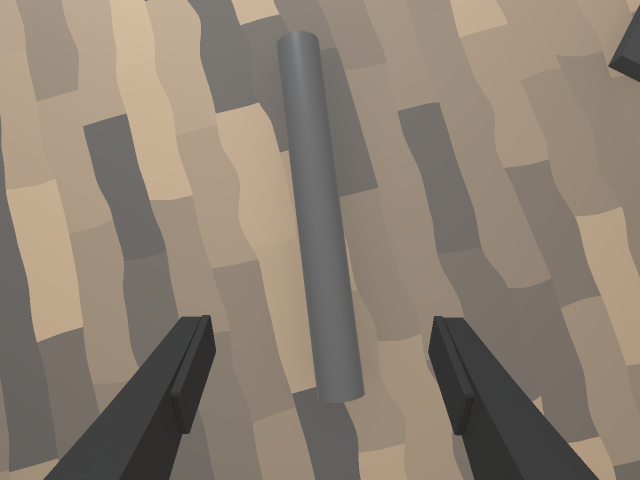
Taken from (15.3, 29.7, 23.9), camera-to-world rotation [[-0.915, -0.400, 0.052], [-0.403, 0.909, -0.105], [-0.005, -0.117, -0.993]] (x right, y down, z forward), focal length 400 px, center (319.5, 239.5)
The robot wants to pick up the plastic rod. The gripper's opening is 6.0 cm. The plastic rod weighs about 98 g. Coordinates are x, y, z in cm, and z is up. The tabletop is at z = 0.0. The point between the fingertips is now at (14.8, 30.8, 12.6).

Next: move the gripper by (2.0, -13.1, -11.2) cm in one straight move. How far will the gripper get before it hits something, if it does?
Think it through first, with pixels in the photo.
Path of the gripper's tip: (322, 333) to (380, 92)
Height above the table: 12.6 cm to 1.4 cm
After 15.1 cm, a finger hits the plastic rod at (311, 117).
Answer: About 15.1 cm
